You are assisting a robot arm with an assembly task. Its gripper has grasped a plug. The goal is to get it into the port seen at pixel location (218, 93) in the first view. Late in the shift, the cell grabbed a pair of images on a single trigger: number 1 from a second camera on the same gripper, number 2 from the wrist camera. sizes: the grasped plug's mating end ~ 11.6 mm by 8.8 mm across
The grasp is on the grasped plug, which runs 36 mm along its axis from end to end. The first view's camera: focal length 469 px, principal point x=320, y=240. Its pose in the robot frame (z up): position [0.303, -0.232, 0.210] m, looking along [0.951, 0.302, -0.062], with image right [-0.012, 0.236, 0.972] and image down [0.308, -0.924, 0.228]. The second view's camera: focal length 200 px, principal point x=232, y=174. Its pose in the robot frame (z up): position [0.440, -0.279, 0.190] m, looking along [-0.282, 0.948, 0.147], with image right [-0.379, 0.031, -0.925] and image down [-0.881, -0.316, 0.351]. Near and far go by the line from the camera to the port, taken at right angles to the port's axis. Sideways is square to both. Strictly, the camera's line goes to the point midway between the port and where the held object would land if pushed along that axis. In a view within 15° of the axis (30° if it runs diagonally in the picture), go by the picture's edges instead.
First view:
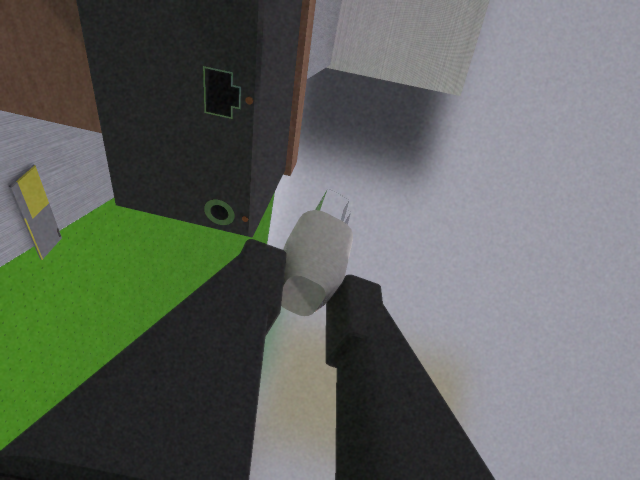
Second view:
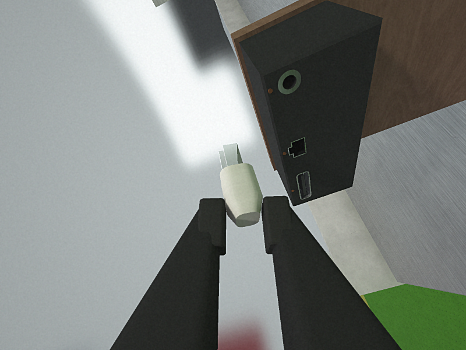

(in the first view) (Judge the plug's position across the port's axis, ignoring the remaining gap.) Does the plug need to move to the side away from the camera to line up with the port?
No
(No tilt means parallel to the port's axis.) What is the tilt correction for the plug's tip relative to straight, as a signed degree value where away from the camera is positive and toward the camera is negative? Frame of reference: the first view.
-3°
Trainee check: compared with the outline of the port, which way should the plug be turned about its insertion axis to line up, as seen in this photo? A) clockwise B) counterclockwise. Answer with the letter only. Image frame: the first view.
B
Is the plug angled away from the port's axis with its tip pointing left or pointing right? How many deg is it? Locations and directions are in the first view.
1° right
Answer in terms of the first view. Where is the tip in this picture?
x=329, y=208
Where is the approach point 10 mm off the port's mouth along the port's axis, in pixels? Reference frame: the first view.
x=203, y=109
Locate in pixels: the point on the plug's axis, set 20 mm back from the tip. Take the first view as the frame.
x=315, y=252
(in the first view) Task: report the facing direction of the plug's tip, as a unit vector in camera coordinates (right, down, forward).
[0.19, -0.58, 0.79]
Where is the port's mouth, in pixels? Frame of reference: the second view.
x=298, y=147
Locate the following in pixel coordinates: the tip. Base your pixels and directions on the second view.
x=230, y=152
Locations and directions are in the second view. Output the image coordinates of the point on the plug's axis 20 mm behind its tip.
x=239, y=186
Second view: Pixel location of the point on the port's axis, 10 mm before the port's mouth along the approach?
x=306, y=159
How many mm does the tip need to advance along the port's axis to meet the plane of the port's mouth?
8 mm
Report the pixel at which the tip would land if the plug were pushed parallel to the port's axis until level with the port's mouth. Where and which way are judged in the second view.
x=227, y=142
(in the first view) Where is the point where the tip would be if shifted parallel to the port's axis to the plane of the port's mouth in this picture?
x=334, y=193
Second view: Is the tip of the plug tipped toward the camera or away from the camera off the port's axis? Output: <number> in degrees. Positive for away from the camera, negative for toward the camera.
-4
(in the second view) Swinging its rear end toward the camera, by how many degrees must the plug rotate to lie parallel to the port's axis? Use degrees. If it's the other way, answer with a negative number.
4
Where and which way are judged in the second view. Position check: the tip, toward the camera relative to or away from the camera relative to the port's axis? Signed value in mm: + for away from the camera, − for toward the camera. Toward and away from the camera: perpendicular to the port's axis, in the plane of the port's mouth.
-25
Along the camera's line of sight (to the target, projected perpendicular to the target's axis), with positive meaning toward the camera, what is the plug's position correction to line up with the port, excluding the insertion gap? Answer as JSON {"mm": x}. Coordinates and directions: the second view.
{"mm": -25}
